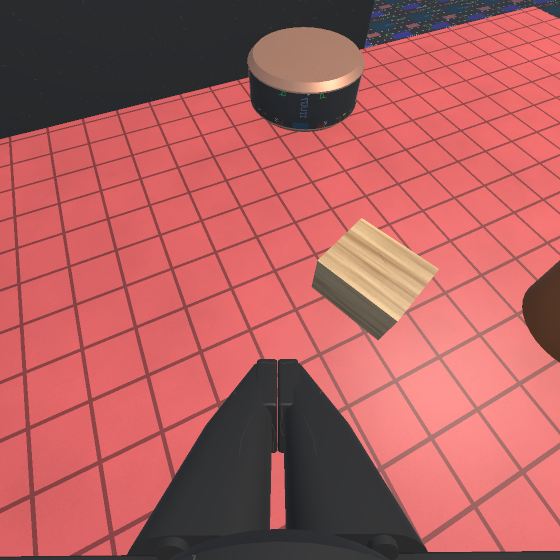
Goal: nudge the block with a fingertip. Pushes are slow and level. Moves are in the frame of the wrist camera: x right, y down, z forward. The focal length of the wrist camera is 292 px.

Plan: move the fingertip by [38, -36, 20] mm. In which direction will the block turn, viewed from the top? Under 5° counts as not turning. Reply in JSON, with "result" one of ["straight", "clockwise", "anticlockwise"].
{"result": "straight"}
